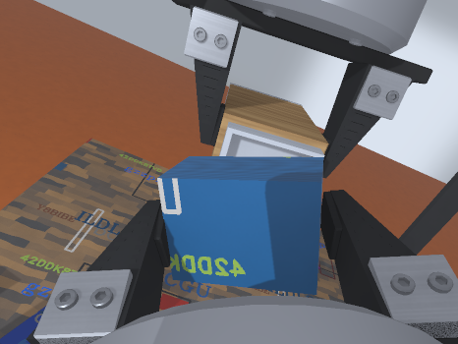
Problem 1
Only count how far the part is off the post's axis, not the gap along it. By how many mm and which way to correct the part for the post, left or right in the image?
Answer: 5.1 mm right
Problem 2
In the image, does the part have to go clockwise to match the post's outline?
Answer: Yes.
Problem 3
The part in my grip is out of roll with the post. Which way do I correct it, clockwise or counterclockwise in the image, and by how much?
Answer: Clockwise, by 20°.
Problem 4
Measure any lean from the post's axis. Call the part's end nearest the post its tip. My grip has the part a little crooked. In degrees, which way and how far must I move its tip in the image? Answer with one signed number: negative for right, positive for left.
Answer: 13°
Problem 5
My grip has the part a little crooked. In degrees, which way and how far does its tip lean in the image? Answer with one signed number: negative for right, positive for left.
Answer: -13°
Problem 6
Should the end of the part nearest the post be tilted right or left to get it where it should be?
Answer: left
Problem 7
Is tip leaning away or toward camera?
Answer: away
